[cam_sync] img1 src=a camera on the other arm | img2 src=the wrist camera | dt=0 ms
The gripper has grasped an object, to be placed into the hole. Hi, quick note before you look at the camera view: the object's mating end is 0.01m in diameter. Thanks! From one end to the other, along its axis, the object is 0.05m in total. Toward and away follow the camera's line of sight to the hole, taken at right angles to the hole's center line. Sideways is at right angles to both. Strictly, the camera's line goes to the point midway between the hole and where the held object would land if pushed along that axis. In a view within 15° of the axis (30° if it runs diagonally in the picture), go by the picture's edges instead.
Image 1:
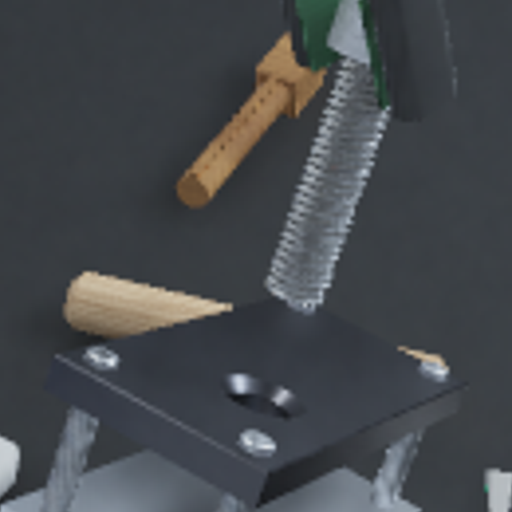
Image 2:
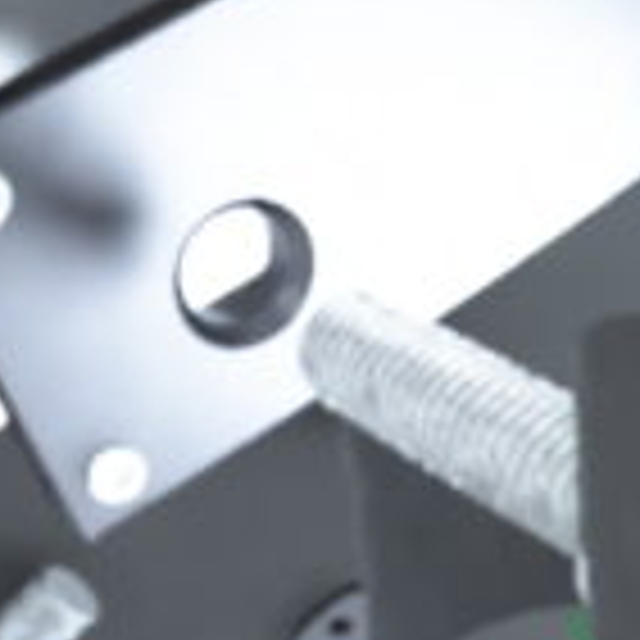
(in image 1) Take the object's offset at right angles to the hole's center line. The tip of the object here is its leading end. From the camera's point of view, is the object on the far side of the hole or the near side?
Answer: The near side

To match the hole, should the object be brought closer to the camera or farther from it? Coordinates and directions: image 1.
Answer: Farther

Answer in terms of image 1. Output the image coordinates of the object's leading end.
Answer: (293, 294)

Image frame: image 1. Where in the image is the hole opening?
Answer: (261, 396)

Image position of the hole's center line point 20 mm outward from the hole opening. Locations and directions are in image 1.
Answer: (300, 286)

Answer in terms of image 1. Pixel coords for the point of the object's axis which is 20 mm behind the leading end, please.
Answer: (333, 178)

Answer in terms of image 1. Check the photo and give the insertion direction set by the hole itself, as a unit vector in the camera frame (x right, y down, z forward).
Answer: [-0.27, 0.86, 0.44]

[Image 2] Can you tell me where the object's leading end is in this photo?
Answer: (344, 343)

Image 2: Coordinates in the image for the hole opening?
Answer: (247, 274)

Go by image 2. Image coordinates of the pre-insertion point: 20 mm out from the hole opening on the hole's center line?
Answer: (364, 345)

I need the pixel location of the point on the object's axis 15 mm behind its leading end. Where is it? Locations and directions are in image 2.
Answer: (449, 405)

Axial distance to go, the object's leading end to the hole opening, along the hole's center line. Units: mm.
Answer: 19 mm

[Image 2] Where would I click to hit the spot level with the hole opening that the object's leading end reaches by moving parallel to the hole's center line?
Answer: (236, 276)

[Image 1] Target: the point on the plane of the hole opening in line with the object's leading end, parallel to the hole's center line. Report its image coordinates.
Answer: (256, 396)
